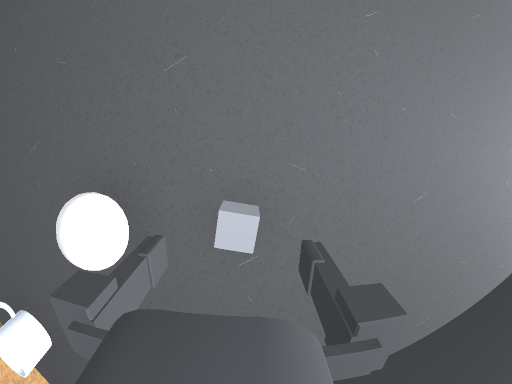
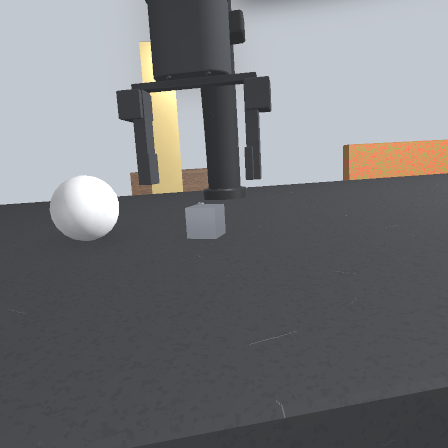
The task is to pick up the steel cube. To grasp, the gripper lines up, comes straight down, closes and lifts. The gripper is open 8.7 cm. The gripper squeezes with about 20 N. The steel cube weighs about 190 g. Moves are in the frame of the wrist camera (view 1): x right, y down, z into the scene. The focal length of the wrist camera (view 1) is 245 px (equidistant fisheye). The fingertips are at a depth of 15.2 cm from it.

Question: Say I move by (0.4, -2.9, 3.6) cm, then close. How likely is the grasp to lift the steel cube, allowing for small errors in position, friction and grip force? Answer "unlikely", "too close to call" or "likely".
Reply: likely

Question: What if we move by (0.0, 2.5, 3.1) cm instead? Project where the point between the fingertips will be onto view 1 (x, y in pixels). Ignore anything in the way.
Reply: (236, 275)

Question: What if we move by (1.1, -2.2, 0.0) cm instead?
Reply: (249, 220)

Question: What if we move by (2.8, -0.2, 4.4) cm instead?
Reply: (271, 239)
